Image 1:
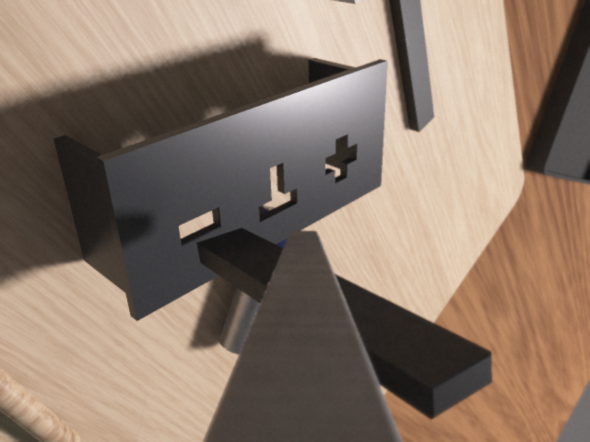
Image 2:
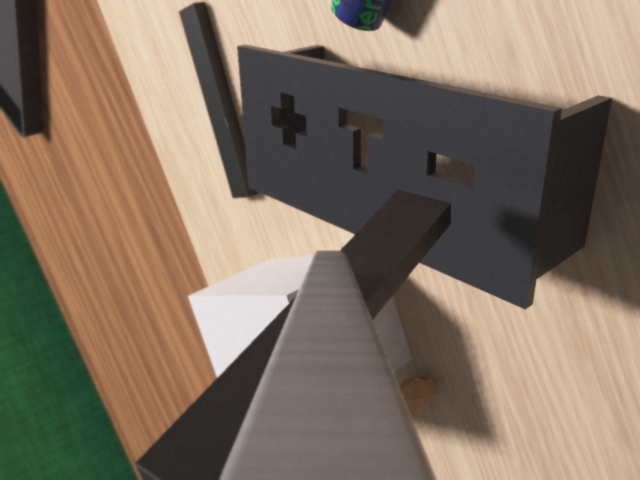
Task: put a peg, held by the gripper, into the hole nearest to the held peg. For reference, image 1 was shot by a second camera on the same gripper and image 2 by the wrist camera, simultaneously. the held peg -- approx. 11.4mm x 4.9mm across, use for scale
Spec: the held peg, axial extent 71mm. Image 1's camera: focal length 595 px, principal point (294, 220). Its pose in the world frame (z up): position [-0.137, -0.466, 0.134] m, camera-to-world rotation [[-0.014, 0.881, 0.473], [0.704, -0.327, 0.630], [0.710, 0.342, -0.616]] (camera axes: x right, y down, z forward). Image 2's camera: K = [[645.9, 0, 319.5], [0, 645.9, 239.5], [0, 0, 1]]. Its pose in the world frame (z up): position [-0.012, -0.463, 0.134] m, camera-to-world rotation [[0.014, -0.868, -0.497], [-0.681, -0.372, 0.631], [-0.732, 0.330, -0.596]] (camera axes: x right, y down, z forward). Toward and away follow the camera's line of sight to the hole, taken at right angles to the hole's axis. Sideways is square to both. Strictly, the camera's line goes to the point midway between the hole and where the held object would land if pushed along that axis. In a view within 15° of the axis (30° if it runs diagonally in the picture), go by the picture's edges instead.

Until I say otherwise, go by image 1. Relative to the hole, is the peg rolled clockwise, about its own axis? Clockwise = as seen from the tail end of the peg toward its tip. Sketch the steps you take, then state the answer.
Across its tip, its midline runs from (197, 252) to (242, 237)
Matched to the hole, that would run from (198, 253) to (242, 236)
So it's rolled about 2° clockwise
Answer: yes
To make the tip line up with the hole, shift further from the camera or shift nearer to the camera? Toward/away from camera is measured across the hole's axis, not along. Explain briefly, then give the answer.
Image 1: tip at (220, 244), hole at (200, 226)
Image 2: tip at (425, 205), hole at (450, 170)
Let g be the gap along the axis, d the offset away from image 1's camera, and s the offset downward in image 1
s ≈ 1.3 mm
In image 1 it looks 5.9 mm out along the axis: 0.7 g + 0.72 d = 5.9
In image 2 it looks 4.3 mm across the axis (down is positive): -0.99 d - 0.16 s = 4.3
Solving: g = 13.1 mm, d = -4.6 mm
Answer: further
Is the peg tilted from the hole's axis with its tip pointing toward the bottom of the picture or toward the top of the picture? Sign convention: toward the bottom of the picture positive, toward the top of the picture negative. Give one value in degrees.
0
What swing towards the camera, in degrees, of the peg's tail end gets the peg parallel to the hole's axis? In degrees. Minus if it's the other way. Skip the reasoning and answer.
-16
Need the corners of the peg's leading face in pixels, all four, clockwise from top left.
(195, 242), (241, 227), (244, 247), (199, 262)
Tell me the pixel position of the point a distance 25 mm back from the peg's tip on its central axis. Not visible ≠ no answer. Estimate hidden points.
(278, 278)
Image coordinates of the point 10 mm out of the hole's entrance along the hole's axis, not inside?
(226, 241)
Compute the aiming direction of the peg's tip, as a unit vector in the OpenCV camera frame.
[-0.54, -0.22, 0.81]
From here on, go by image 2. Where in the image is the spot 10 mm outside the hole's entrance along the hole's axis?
(419, 183)
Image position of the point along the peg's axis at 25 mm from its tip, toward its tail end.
(357, 282)
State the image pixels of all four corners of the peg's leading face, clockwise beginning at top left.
(398, 188), (451, 202), (451, 223), (400, 208)
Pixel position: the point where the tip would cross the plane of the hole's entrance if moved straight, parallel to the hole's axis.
(465, 186)
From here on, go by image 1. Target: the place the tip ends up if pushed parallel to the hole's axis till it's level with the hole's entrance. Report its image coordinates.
(185, 224)
